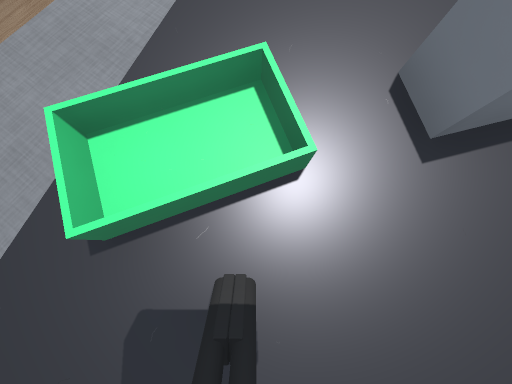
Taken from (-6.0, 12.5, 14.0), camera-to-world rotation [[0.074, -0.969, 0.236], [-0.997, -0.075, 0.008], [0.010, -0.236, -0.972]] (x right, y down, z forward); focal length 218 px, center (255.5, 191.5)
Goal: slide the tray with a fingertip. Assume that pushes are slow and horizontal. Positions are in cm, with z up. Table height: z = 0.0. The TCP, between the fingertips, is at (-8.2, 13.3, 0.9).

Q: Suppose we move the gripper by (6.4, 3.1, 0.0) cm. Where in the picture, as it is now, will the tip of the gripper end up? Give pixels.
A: (196, 173)

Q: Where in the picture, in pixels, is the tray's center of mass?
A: (188, 143)

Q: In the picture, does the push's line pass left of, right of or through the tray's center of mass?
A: Through it

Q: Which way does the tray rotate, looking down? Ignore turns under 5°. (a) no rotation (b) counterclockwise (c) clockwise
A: a
